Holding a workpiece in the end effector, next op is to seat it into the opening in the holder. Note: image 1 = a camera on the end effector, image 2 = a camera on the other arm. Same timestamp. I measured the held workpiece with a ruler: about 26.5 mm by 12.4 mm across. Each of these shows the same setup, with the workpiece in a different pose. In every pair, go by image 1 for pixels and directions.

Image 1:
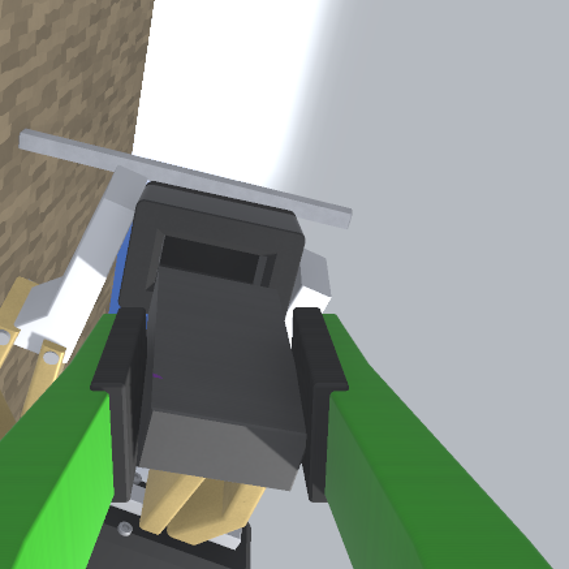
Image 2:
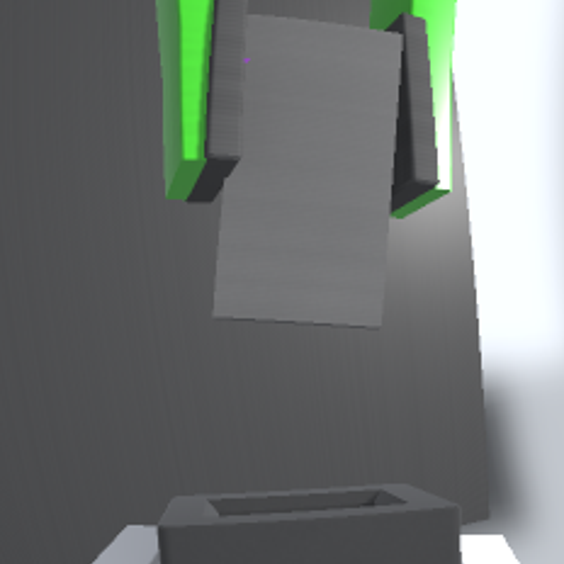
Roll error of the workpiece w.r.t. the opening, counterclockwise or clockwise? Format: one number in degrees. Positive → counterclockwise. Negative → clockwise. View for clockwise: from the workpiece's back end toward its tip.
-1

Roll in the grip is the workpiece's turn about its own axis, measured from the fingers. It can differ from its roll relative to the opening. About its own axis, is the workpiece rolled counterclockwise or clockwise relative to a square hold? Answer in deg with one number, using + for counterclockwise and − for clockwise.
-14

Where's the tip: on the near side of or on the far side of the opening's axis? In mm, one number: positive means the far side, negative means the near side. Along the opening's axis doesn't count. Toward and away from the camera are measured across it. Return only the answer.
-2.1

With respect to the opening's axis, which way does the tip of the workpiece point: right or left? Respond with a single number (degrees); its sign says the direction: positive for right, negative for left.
-3

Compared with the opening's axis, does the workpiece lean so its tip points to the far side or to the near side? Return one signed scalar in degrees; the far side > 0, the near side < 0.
-9
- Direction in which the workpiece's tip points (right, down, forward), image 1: [-0.04, -0.47, 0.88]

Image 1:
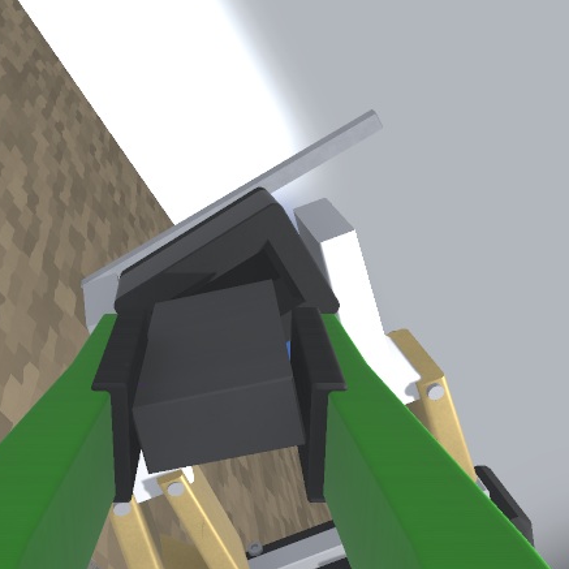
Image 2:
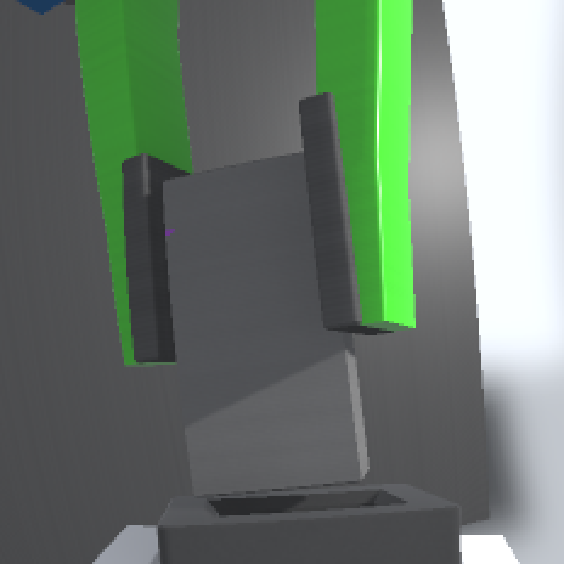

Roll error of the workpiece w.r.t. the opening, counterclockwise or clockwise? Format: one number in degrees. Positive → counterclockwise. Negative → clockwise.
-19

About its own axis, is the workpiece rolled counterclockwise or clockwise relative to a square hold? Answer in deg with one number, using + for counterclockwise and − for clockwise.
12

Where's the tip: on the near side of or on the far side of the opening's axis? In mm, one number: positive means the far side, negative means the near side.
0.7

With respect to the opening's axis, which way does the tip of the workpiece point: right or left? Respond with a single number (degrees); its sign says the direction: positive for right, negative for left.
5

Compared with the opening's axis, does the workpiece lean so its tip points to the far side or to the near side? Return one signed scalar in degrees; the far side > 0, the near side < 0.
-2
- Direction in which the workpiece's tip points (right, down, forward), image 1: [0.00, -0.32, 0.95]
